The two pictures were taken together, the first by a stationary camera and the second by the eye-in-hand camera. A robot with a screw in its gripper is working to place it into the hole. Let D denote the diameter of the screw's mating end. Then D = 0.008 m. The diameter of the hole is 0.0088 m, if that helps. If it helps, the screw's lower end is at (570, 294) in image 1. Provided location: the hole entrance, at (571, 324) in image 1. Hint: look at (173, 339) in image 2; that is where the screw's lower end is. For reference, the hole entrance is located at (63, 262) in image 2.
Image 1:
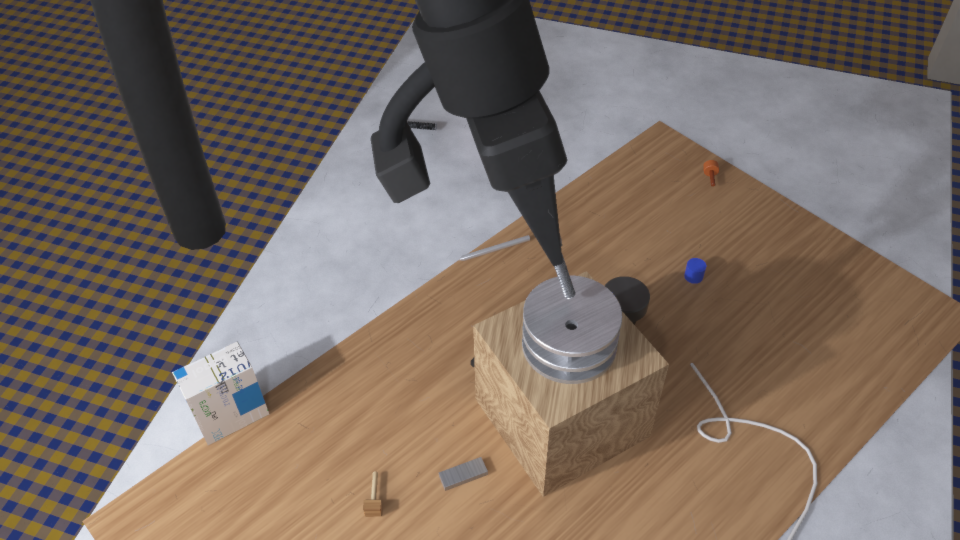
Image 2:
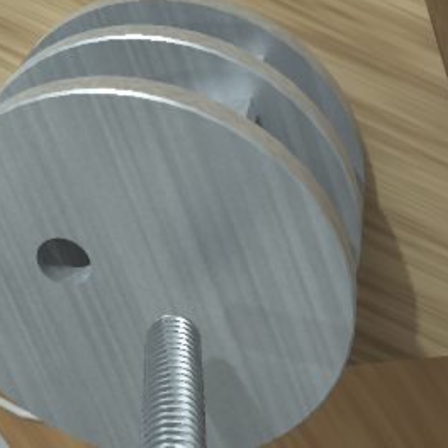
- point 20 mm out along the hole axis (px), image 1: (573, 306)
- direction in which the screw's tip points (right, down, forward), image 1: [0.31, 0.72, 0.61]
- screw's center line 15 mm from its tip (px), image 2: (172, 397)
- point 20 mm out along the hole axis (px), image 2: (16, 355)
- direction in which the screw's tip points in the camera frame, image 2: [0.04, -0.12, 0.99]
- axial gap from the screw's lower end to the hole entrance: 8.4 mm
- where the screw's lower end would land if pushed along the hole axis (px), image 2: (185, 300)
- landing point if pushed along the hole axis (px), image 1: (569, 302)
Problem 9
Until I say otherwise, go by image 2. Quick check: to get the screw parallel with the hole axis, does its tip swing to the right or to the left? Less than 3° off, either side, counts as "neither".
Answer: right
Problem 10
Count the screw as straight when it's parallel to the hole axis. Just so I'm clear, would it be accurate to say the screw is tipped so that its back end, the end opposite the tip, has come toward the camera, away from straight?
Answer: Yes
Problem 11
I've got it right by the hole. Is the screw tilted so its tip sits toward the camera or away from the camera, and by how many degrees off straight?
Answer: Tip away from the camera, 18.3°
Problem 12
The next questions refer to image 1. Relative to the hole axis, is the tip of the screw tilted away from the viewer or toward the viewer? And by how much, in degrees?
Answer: 6.4° toward
